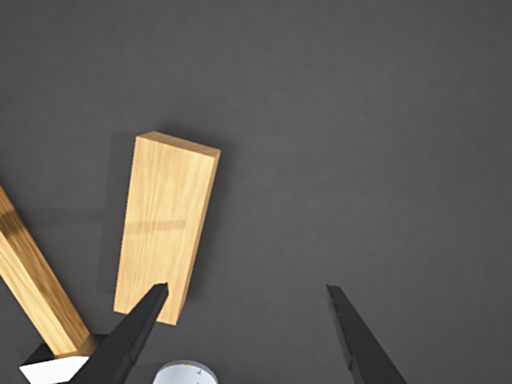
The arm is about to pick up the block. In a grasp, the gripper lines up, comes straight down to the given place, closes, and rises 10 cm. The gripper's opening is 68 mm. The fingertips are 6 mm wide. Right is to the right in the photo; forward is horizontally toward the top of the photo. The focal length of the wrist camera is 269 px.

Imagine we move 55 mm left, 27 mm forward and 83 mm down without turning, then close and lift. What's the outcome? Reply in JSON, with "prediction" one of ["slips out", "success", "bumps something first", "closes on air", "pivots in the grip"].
{"prediction": "success"}

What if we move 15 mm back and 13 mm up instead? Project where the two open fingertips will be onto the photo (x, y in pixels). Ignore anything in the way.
(162, 338) and (329, 341)

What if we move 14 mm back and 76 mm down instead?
(205, 233) and (300, 234)
